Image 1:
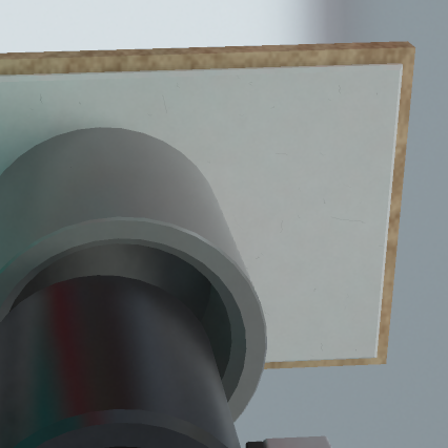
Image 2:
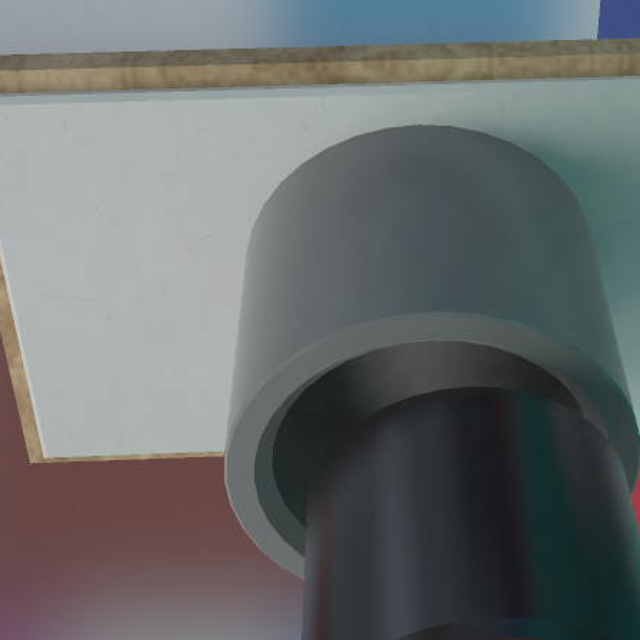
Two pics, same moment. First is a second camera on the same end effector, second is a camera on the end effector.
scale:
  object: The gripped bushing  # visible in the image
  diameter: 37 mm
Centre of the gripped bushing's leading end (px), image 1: [98, 376]
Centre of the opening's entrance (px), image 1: [118, 354]
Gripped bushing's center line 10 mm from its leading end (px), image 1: [103, 419]
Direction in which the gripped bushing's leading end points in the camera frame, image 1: [-0.05, -0.33, 0.94]
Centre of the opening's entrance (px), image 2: [433, 473]
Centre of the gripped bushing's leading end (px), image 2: [468, 509]
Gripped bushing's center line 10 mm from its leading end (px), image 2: [474, 579]
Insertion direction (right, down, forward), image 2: [-0.05, -0.52, 0.85]
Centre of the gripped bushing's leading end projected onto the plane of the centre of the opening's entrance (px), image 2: [464, 472]
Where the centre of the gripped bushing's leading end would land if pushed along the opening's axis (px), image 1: [95, 355]

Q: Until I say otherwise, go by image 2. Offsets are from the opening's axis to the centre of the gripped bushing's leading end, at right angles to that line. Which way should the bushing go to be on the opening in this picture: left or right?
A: left

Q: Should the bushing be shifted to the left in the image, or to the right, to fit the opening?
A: It should be shifted to the left.

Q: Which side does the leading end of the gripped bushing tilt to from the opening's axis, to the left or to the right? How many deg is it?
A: 0°

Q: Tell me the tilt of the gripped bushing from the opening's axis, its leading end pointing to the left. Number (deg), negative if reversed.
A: 0

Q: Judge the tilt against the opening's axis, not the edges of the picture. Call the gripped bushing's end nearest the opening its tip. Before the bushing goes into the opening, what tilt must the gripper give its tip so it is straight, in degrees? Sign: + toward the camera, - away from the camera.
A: +2°

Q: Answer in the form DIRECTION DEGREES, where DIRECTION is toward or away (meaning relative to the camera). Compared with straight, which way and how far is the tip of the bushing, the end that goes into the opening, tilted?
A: away 2
